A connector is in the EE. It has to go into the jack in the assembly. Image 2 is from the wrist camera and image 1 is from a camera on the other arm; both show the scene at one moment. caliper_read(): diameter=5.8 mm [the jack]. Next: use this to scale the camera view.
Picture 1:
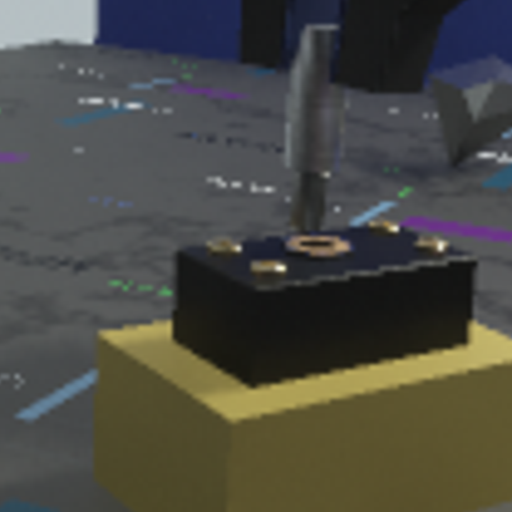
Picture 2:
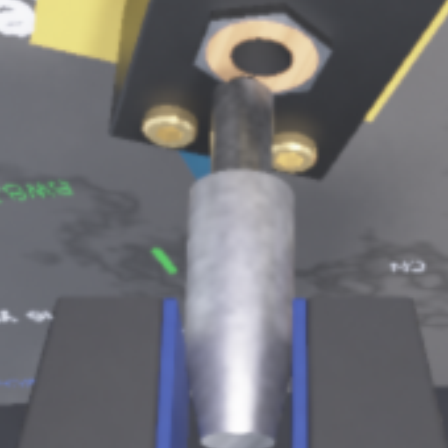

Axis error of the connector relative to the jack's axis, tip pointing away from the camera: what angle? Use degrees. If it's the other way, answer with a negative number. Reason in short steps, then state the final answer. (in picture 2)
If it were straight, the connector would be seen about 55° from end-on
It's seen about 56° from end-on
Its back end leans 56 - 55 = 1° farther from the camera, so its tip points closer to the camera
Answer: -1
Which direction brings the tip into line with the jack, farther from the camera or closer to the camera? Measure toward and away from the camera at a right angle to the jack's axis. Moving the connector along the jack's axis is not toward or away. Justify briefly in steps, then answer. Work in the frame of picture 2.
Picture 2: tip at (243, 88), jack at (262, 57)
Picture 1: tip at (305, 231), jack at (318, 244)
Let g be the gap along the axis, d the offset away from picture 2's camera, and s the offset to the right in picture 2
s ≈ -1.5 mm
In picture 2 it looks 2.8 mm out along the axis: 0.8 g + 0.6 d + 0.01 s = 2.8
In picture 1 it looks 2.0 mm out along the axis: 0.96 g - 0.2 d - 0.17 s = 2.0
Solving: g = 2.2 mm, d = 1.8 mm
Answer: closer
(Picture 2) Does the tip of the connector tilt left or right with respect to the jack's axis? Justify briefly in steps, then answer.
Tip at (243, 88)
30 mm back along its center line: (238, 404)
If it were straight, that would be at (220, 402)
The difference has a component of 18.1 px right
At about 12.34 px/mm, that's 18.1 / 12.34 = 1.5 mm
Its back end leans asin(1.5 / 30) = 3° that way, so its tip points left
Answer: left
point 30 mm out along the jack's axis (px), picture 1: (330, 60)
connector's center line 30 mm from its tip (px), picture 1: (322, 47)
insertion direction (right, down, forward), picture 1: [-0.07, 0.97, 0.24]
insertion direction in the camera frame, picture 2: [0.05, -0.94, 0.33]
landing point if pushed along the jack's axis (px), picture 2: (244, 67)
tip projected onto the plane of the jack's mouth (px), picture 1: (304, 244)
